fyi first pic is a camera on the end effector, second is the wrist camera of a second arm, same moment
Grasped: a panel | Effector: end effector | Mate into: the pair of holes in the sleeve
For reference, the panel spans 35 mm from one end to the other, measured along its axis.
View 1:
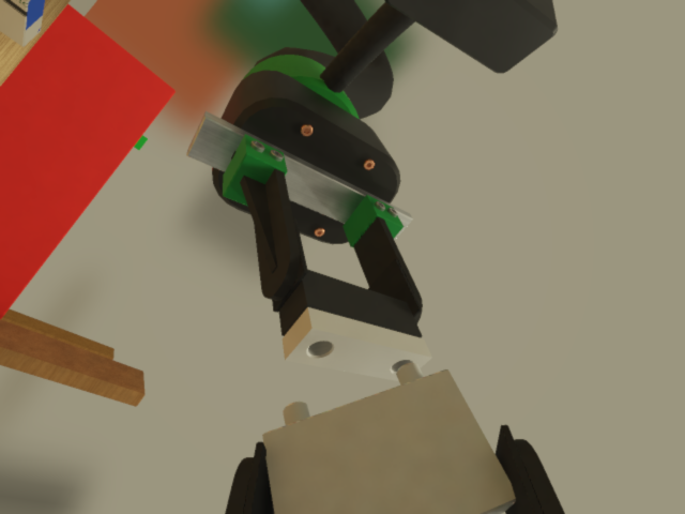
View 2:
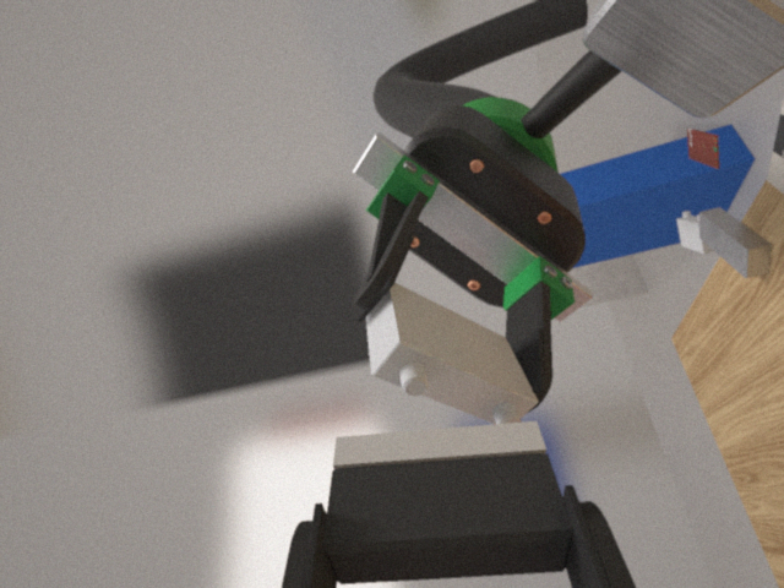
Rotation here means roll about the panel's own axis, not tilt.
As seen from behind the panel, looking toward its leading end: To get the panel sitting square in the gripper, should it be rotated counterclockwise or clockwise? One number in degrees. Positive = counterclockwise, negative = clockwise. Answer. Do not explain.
2

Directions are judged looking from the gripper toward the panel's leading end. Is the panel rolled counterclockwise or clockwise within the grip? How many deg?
Clockwise, 2°

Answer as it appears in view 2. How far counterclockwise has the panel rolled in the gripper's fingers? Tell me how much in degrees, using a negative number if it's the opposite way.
2

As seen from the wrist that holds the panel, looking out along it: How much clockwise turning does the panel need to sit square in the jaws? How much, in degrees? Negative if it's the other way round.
-2
